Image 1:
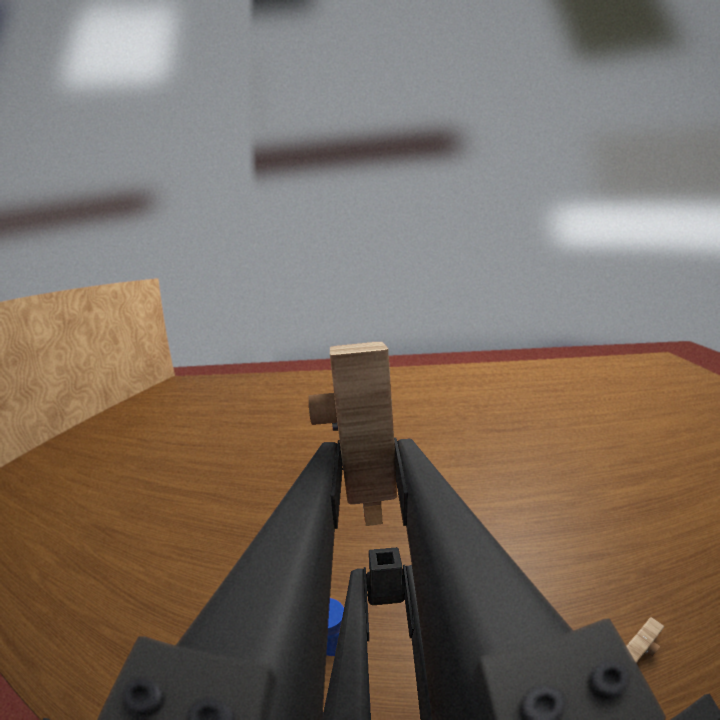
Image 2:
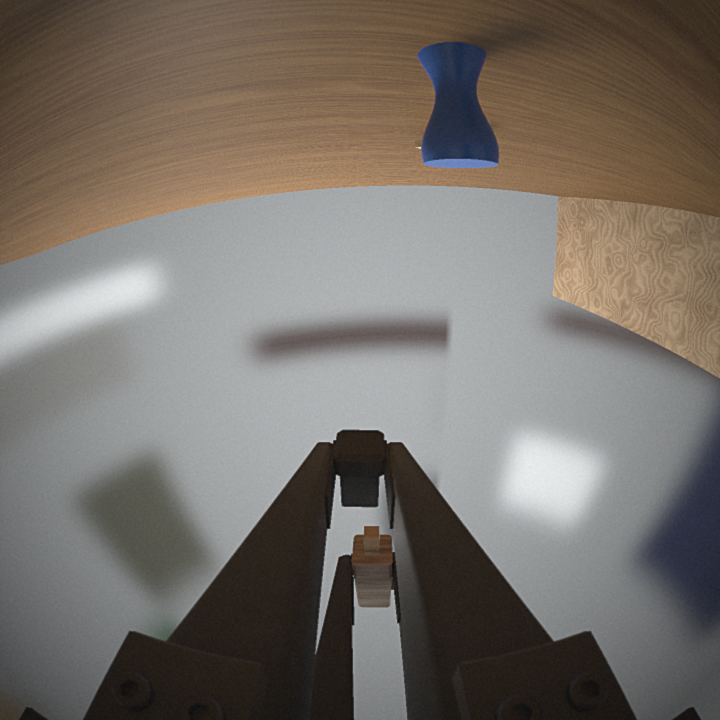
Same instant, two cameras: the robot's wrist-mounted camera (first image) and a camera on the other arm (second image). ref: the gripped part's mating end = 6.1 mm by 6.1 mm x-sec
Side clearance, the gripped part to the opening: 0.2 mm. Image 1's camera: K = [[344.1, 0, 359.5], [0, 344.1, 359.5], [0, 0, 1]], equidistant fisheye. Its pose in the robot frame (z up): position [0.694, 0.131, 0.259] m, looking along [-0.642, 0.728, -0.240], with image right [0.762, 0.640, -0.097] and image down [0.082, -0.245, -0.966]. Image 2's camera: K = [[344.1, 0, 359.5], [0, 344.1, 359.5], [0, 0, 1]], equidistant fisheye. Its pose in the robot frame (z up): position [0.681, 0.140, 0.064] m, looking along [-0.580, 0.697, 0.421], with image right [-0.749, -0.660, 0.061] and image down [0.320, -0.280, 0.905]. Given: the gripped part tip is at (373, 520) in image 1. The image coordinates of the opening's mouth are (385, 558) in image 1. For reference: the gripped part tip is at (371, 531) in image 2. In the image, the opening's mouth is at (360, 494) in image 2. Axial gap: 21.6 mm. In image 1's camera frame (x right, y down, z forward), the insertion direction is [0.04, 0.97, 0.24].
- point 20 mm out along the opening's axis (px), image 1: (384, 522)
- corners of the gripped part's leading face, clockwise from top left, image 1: (364, 516), (380, 514), (382, 524), (365, 526)
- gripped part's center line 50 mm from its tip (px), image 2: (374, 584)
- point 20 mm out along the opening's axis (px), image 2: (360, 528)
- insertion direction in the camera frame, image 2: [-0.01, -0.91, -0.42]
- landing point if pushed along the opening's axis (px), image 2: (372, 495)
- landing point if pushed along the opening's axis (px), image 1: (374, 559)
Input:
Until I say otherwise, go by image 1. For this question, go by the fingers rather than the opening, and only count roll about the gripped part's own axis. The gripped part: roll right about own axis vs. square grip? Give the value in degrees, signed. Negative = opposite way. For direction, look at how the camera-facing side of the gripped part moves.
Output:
5
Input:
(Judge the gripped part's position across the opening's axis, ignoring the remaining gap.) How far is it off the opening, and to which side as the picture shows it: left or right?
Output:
4.2 mm to the left
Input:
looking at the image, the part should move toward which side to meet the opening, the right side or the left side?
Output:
the right side
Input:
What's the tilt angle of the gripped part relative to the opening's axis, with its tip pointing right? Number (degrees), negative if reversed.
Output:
3
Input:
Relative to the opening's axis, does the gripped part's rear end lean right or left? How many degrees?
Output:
left, 3°
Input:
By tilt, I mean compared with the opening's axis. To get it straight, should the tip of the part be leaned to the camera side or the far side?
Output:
Lean it 2° to the far side.
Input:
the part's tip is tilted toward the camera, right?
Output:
yes
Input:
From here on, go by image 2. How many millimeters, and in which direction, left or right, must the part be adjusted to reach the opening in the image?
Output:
4.2 mm, left
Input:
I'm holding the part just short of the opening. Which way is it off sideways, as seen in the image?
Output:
Right.
